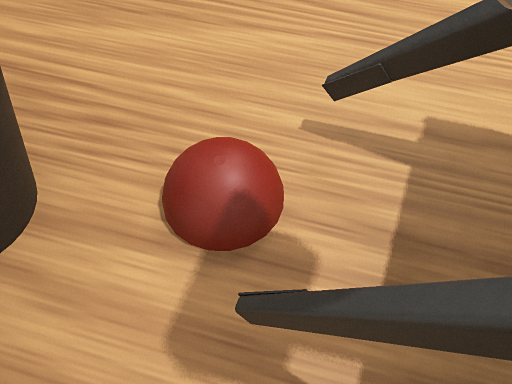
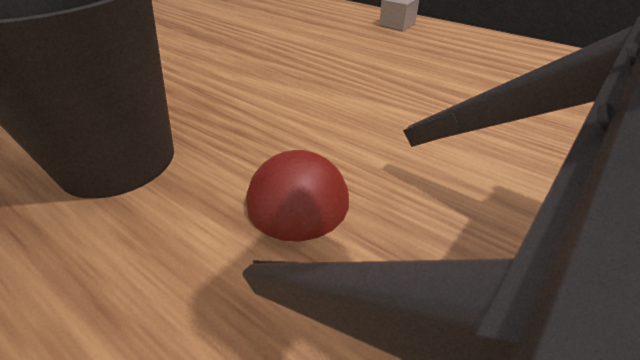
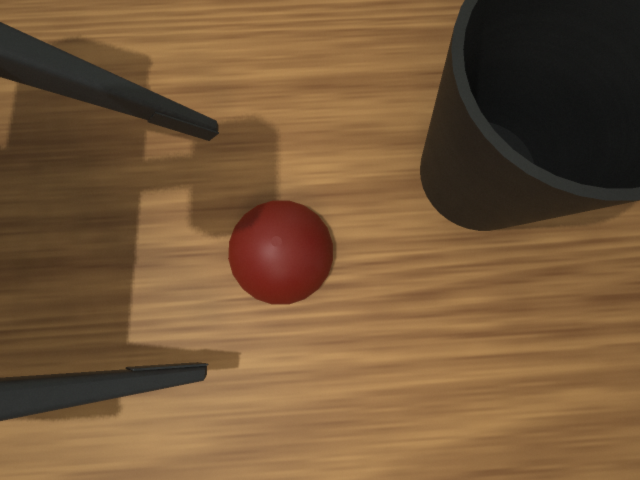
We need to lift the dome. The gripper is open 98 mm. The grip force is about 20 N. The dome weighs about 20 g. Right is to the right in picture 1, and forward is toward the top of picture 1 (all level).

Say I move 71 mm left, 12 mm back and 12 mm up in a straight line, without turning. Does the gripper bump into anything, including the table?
No
